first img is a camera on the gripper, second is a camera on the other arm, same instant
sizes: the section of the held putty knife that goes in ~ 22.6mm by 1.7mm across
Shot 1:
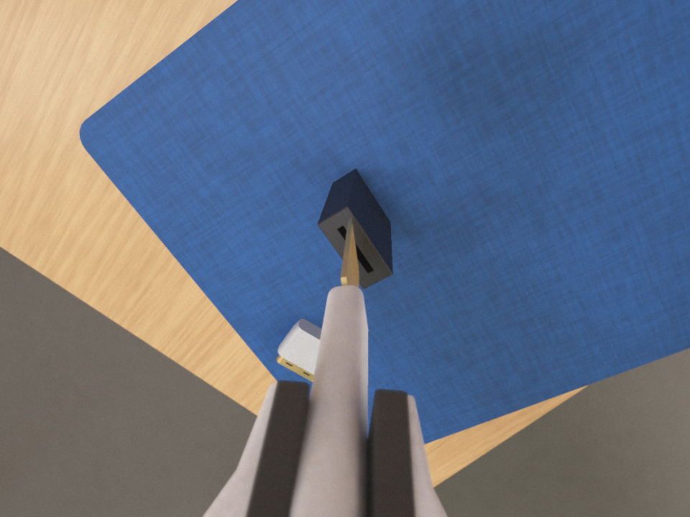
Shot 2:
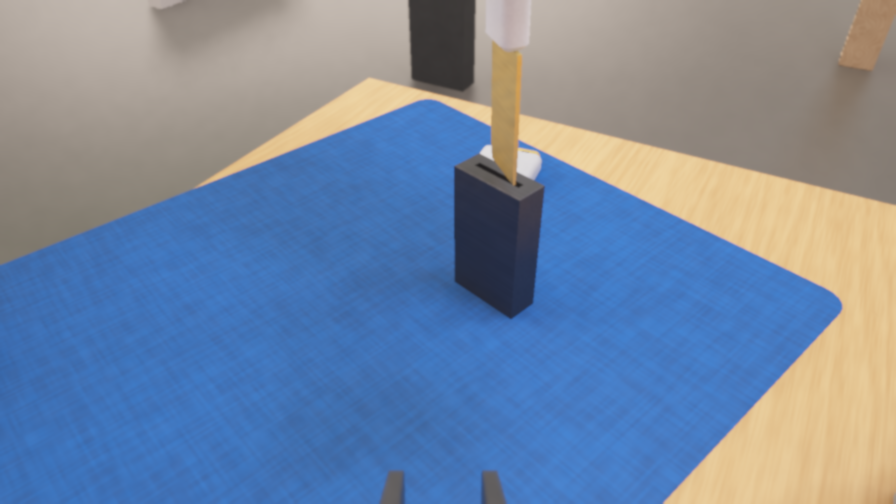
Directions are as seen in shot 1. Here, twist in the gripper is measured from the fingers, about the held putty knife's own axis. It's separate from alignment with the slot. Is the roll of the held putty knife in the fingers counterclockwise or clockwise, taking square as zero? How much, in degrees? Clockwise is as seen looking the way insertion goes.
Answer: Counterclockwise, 12 degrees

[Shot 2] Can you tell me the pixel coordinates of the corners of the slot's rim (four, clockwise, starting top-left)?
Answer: (474, 165), (479, 162), (523, 185), (518, 188)

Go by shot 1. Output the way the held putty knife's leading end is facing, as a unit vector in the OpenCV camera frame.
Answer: [0.05, -0.42, 0.91]

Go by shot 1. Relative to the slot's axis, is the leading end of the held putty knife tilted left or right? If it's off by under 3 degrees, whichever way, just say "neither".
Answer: neither

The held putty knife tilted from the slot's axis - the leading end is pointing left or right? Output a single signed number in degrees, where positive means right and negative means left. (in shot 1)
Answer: -1

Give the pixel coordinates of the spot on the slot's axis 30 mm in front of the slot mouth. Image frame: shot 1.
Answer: (351, 284)

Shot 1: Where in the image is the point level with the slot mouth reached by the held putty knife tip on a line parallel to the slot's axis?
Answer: (354, 239)

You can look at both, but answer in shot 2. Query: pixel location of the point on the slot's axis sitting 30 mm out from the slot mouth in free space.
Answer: (501, 105)

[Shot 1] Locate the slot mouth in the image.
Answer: (355, 250)

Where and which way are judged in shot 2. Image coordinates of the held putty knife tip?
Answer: (503, 170)

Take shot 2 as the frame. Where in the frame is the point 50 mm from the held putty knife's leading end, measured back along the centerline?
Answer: (506, 46)

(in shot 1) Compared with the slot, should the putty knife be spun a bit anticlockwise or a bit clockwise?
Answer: anticlockwise

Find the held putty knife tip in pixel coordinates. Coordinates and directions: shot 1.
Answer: (354, 243)

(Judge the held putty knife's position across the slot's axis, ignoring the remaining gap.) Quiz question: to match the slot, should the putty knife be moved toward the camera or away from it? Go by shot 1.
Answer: Away from it

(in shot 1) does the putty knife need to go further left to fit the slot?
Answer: no

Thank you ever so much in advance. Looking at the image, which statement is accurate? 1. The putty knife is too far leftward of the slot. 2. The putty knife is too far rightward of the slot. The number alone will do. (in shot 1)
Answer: 1

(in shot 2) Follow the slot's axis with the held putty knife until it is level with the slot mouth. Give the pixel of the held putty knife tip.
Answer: (502, 181)

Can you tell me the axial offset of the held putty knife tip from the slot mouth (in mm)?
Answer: 4.7 mm

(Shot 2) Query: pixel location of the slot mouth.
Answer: (498, 174)

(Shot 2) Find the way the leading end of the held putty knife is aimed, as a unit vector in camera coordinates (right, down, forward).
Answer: [0.03, 0.77, 0.63]

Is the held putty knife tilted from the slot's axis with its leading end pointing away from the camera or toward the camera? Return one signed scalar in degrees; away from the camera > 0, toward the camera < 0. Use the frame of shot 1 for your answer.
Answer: +1

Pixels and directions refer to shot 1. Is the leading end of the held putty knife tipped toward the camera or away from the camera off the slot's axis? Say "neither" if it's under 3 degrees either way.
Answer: neither

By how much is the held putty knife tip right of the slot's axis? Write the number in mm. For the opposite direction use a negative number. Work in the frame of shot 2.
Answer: +1.8

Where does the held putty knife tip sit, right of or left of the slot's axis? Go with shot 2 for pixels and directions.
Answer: Right
